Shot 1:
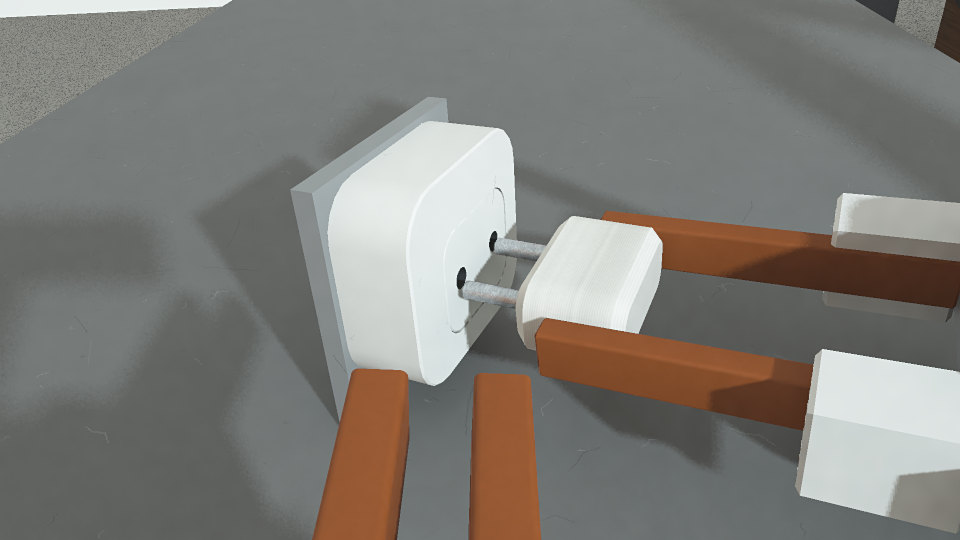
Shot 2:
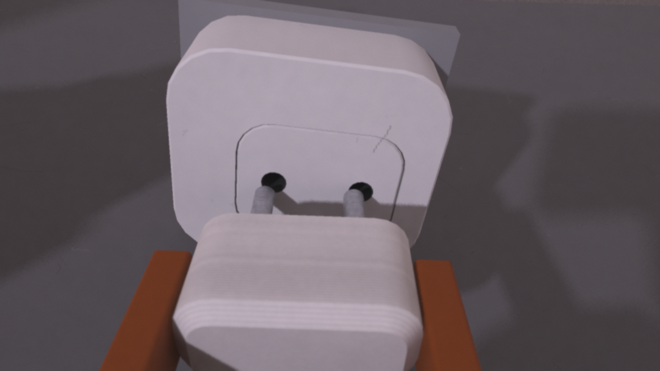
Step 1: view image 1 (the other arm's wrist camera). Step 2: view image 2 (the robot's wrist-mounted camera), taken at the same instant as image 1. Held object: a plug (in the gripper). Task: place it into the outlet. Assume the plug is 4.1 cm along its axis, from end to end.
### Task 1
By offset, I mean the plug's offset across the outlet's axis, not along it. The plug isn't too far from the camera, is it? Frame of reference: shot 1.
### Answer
No, it isn't.
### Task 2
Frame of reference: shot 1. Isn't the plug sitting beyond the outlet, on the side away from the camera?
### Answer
No
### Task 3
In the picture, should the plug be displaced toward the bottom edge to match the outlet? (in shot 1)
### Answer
No
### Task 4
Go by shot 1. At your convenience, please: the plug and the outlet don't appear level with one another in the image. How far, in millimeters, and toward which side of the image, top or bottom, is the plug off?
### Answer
Toward the bottom, 1.7 mm
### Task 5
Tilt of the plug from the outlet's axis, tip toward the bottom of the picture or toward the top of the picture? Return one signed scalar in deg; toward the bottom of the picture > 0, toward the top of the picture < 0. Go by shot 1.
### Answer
0
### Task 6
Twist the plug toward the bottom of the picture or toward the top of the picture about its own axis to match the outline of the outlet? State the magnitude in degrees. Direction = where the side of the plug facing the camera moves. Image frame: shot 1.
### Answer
Up, 5°
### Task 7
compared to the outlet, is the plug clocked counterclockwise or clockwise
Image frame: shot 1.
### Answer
counterclockwise
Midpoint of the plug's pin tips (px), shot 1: (481, 266)
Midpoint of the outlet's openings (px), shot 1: (478, 258)
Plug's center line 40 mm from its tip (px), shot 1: (640, 296)
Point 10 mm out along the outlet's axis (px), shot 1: (515, 265)
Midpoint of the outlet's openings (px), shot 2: (317, 187)
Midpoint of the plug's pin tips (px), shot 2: (309, 194)
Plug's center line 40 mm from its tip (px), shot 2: (297, 352)
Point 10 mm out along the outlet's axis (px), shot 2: (315, 216)
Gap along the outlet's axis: 0.0015 m
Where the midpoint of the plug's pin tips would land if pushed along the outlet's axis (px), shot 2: (309, 190)
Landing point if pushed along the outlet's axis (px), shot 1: (475, 265)
